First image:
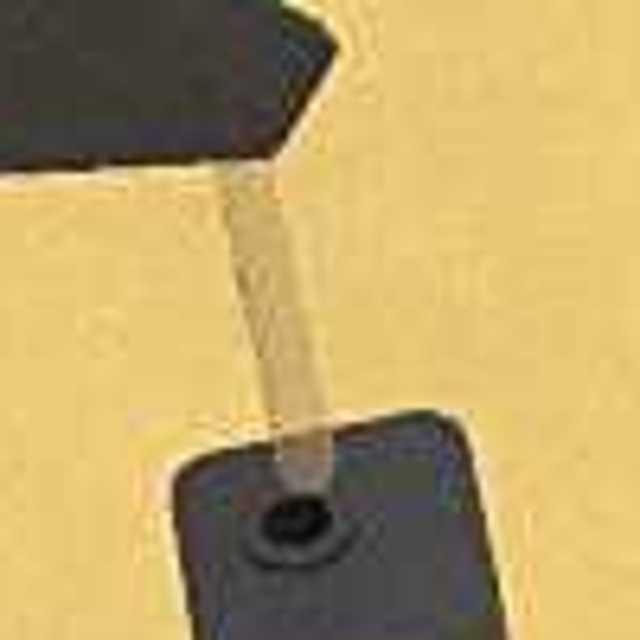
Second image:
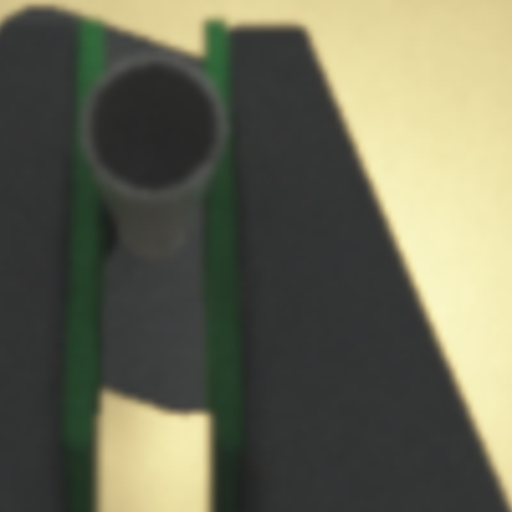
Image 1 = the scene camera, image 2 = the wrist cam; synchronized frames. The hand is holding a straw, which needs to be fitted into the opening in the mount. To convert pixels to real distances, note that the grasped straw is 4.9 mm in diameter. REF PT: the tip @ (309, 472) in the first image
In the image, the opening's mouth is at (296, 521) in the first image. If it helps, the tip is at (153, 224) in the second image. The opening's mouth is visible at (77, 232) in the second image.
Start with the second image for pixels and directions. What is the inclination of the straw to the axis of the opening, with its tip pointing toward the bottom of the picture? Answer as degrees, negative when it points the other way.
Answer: 0
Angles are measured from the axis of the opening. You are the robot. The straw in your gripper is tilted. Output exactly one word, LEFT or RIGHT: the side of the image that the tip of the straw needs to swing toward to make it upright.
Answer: LEFT
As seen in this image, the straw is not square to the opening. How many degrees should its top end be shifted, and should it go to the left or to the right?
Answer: 2 degrees, to the right
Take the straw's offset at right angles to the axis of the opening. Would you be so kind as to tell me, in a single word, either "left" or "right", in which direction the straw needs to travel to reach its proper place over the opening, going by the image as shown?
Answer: left
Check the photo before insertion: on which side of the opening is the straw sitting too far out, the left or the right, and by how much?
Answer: The right, 5.3 mm
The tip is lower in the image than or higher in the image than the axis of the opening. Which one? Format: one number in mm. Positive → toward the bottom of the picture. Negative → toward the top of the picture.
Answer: -0.2
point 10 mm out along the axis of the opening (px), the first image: (280, 442)
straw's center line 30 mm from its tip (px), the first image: (253, 215)
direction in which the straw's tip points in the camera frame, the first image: [0.07, 0.74, 0.67]
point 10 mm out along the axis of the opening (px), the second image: (78, 227)
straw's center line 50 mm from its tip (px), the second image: (153, 182)
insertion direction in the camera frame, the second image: [-0.04, 0.16, 0.99]
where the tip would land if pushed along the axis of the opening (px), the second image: (147, 229)
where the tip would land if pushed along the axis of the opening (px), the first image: (326, 558)
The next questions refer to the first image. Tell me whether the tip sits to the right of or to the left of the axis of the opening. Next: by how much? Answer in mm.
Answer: right, 1.9 mm
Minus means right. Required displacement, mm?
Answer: 1.9 mm
